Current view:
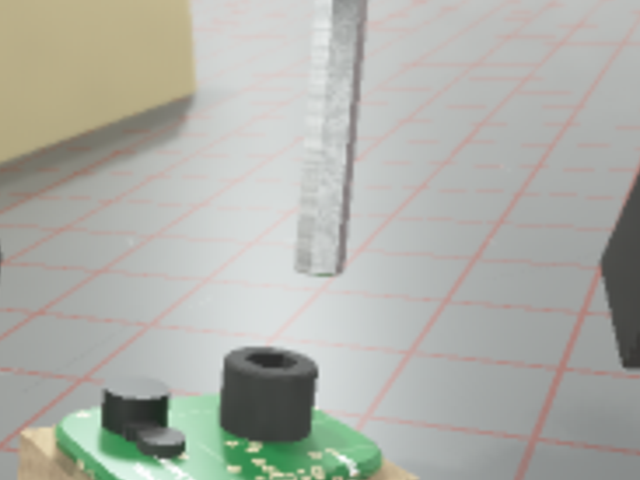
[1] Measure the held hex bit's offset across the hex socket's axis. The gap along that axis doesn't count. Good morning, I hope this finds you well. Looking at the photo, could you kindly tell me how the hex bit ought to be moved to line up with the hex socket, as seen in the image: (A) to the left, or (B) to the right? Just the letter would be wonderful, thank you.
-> A
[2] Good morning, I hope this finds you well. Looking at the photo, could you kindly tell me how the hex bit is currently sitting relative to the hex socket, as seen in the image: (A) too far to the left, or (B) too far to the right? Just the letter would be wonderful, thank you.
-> B
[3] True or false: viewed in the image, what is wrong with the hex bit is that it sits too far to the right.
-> True
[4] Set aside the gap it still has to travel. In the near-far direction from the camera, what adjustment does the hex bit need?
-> Move it nearer the camera.
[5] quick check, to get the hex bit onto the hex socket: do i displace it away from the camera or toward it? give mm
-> toward the camera, 5 mm
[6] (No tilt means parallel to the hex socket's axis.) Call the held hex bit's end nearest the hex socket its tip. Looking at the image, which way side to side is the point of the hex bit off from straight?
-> Right
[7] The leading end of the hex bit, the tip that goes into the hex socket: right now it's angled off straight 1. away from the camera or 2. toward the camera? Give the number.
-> 2
